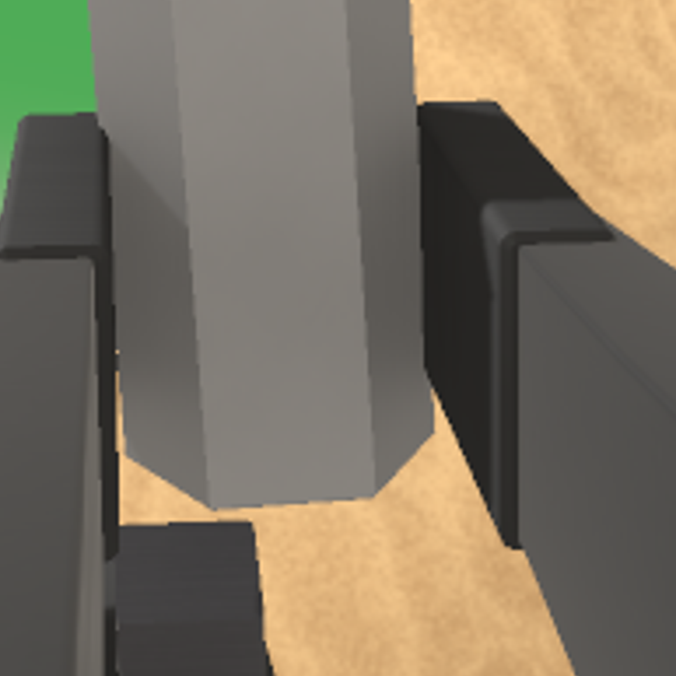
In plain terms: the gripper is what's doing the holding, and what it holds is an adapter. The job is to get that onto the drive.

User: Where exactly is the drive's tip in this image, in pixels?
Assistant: (187, 570)
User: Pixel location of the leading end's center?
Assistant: (280, 448)
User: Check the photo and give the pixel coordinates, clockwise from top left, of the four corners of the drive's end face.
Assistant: (113, 524), (253, 519), (265, 618), (115, 624)
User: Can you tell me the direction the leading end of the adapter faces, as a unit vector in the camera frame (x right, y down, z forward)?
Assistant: [0.08, 0.99, 0.15]
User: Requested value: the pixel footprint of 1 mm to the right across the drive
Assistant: 15.2
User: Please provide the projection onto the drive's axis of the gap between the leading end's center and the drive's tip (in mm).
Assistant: 6 mm
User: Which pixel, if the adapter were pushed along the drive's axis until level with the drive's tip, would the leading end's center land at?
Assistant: (280, 514)
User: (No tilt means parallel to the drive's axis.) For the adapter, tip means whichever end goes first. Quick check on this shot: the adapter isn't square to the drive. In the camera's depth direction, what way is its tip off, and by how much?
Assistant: Toward the camera, 14°
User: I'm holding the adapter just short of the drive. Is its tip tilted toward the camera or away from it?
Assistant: Toward the camera.
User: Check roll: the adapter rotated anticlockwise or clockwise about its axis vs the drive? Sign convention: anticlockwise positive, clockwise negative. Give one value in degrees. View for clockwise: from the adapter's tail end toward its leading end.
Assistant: 0
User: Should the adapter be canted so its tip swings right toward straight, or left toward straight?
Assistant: Left
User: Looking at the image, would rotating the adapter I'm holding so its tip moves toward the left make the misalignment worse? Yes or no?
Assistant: No
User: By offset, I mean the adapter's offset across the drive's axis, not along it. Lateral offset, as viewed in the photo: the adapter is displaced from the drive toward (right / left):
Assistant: Right
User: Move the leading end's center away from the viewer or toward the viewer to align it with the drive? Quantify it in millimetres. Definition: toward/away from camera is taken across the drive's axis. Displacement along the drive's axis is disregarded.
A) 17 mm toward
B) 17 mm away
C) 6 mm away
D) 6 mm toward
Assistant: D
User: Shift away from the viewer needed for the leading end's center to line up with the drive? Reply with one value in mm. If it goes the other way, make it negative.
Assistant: -6
